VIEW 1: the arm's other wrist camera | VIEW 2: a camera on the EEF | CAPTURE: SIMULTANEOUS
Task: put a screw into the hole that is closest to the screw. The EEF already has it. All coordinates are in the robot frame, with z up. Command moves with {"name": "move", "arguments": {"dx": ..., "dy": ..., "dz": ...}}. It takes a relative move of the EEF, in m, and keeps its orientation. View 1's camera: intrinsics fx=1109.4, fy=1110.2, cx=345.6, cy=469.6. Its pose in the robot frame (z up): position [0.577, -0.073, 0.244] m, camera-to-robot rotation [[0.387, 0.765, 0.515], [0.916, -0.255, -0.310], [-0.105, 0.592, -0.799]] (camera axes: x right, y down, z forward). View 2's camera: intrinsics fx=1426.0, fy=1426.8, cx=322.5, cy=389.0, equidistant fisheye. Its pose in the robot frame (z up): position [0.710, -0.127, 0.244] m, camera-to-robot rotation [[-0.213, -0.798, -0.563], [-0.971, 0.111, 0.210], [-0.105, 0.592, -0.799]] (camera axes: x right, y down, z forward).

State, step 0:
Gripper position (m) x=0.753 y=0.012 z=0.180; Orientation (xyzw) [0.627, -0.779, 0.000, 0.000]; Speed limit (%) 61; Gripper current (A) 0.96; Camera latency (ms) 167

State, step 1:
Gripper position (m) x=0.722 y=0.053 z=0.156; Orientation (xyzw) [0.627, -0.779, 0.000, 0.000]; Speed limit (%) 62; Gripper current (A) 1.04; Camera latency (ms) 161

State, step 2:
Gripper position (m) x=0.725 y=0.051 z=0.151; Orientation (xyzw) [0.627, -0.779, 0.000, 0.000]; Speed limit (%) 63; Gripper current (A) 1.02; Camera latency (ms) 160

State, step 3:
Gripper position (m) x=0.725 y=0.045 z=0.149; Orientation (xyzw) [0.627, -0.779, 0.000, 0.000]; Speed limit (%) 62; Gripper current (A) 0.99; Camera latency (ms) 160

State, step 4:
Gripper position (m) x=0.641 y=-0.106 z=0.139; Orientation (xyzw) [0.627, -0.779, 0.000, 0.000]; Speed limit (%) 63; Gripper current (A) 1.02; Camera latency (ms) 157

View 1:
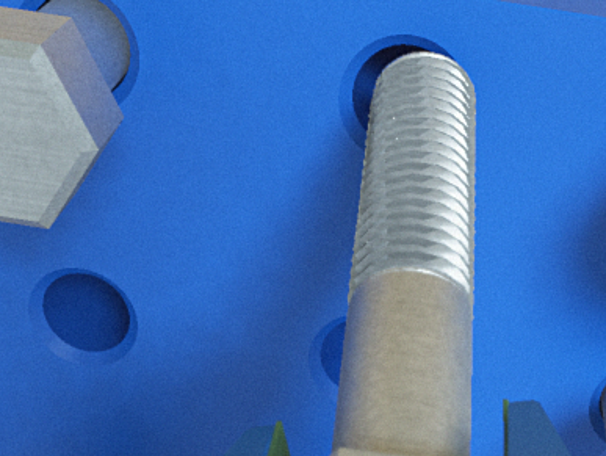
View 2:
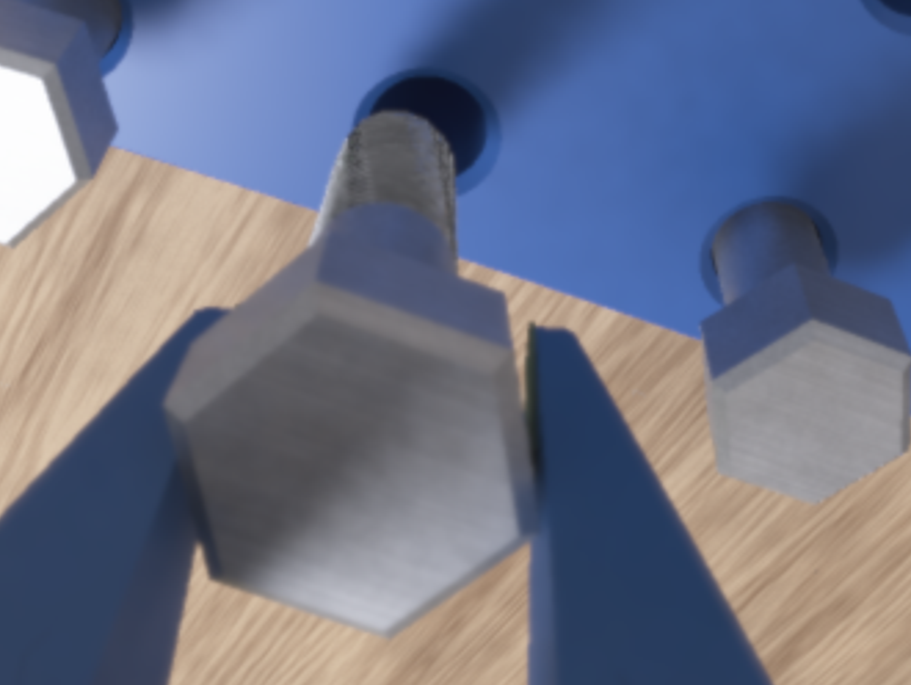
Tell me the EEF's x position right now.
0.641

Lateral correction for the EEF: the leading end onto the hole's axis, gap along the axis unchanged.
{"name": "move", "arguments": {"dx": 0.001, "dy": -0.004, "dz": 0.000}}

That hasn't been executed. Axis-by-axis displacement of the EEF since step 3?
x=-0.084 y=-0.151 z=-0.010

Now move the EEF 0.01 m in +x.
{"name": "move", "arguments": {"dx": 0.010, "dy": 0.000, "dz": 0.000}}
